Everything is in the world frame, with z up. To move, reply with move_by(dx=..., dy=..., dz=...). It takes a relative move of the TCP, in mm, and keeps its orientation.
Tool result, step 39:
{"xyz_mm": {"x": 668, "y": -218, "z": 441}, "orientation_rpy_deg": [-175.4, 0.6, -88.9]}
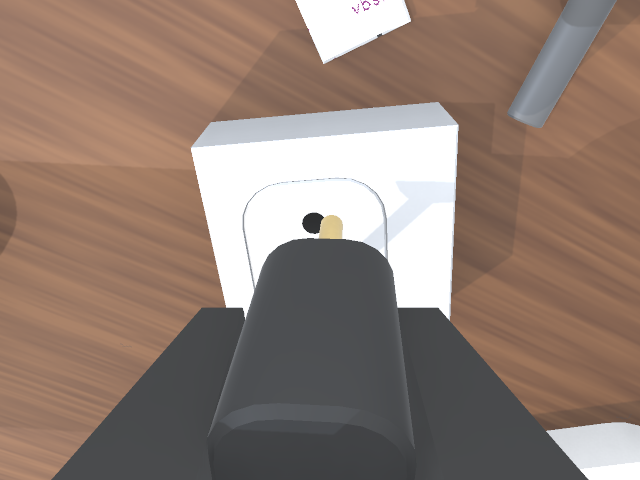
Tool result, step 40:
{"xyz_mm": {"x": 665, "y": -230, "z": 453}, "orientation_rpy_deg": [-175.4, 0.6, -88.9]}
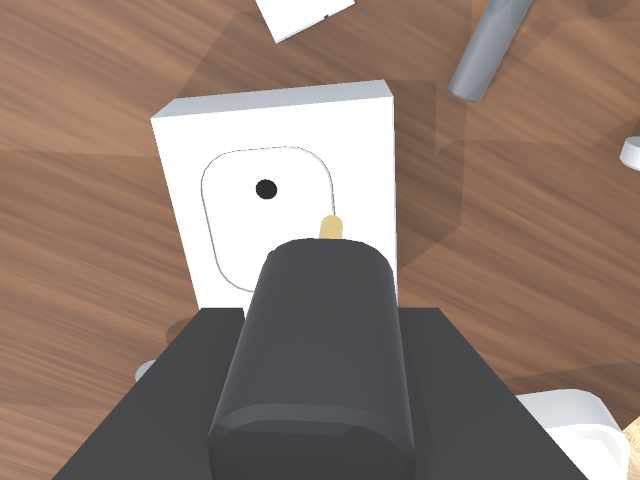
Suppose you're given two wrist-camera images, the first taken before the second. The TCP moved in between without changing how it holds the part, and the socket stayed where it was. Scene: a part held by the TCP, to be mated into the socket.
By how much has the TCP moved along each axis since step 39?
{"x": -3, "y": -12, "z": 12}
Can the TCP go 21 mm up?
move_by(dx=0, dy=0, dz=21)
